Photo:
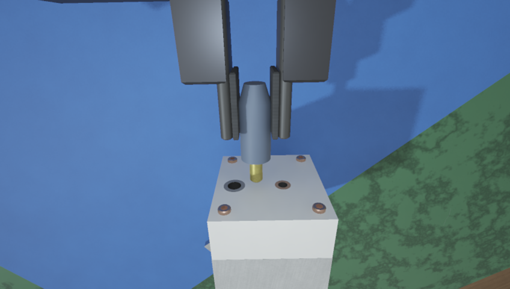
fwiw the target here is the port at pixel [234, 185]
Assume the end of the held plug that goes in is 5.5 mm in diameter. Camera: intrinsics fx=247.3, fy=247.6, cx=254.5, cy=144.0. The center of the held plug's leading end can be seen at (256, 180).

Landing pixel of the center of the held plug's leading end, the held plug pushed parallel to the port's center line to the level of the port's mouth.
(256, 184)
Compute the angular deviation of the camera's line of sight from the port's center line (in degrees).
56.0
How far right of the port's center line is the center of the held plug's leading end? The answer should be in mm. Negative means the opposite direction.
9.5
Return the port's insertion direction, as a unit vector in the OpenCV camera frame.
[0.02, 0.91, 0.42]
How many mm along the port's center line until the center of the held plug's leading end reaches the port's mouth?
2.3 mm
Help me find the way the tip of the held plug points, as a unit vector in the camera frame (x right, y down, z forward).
[0.02, 0.91, 0.41]
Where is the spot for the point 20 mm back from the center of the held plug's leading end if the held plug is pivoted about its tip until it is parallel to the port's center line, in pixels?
(255, 137)
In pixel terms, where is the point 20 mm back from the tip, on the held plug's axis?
(255, 137)
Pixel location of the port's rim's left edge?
(227, 186)
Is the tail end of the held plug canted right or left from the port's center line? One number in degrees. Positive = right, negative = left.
0.0
